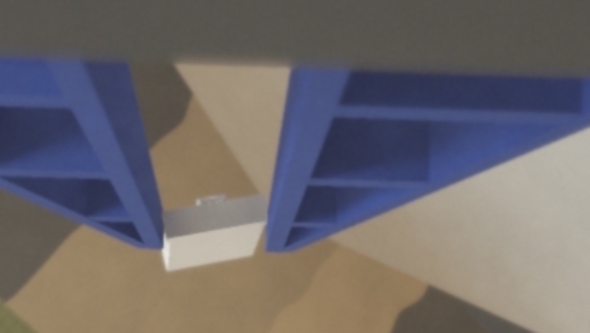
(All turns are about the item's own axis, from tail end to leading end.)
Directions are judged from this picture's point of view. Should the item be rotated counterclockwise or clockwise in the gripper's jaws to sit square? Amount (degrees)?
clockwise, 14 degrees

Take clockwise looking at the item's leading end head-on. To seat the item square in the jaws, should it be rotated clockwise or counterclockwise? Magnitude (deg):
counterclockwise, 14 degrees

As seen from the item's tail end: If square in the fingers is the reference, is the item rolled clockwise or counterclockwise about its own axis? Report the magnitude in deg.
counterclockwise, 14 degrees

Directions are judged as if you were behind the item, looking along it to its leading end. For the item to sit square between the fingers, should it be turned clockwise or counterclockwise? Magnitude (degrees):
clockwise, 14 degrees
